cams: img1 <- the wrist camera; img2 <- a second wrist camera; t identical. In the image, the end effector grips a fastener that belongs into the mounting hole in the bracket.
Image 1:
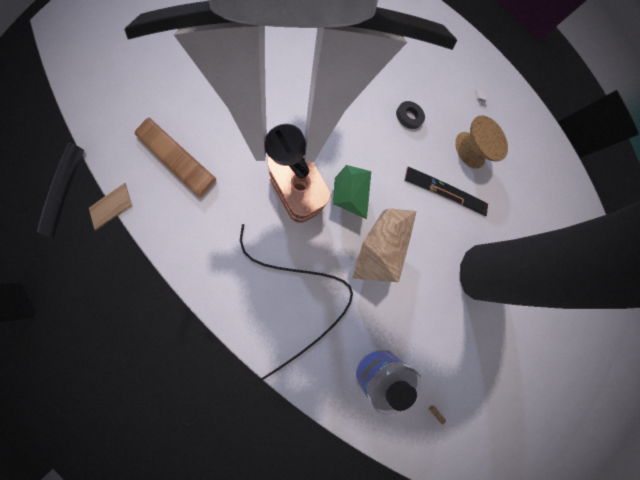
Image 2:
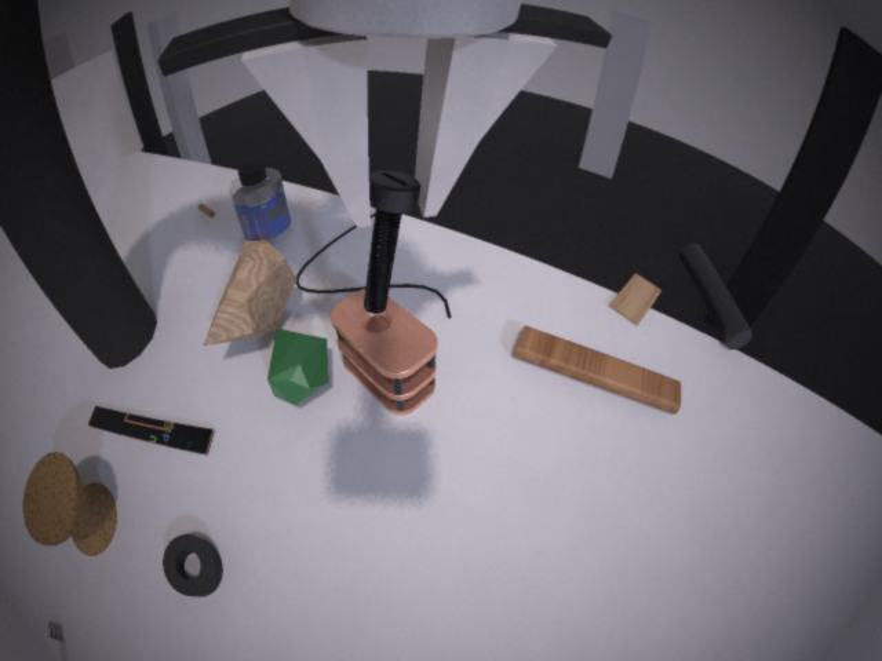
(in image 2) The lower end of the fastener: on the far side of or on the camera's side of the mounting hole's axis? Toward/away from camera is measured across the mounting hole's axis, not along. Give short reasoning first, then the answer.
Image 2: tip at (374, 307), mounting hole at (376, 321)
Image 1: tip at (302, 171), mounting hole at (300, 182)
Let g be the gap along the axis, d the offset away from image 2's camera, and s the offset to the right in image 2
s ≈ 0.3 mm
In image 2 it looks 7.4 mm out along the axis: 0.66 g + 0.75 d = 7.4
In image 1 it looks 8.8 mm out along the axis: 0.3 g - 0.95 d - 0.12 s = 8.8
Solving: g = 16.0 mm, d = -4.2 mm
=> camera's side
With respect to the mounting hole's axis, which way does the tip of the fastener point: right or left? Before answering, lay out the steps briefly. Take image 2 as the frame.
Tip at (374, 307)
50 mm back along its center line: (387, 218)
If it were straight, that would be at (364, 225)
The difference has a component of 24.6 px right
At about 2.35 px/mm, that's 24.6 / 2.35 = 10.5 mm
Its top leans asin(10.5 / 50) = 12° that way, so its tip points left
=> left
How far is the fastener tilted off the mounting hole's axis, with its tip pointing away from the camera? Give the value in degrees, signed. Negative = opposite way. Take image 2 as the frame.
-6
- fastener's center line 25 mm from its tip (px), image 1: (296, 162)
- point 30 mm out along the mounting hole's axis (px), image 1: (303, 170)
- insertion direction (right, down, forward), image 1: [-0.12, 0.10, 0.99]
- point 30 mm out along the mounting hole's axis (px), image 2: (370, 281)
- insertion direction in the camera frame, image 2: [-0.03, 0.65, 0.76]
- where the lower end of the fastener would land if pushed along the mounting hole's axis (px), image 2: (377, 327)
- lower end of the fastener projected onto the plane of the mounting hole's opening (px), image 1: (300, 177)
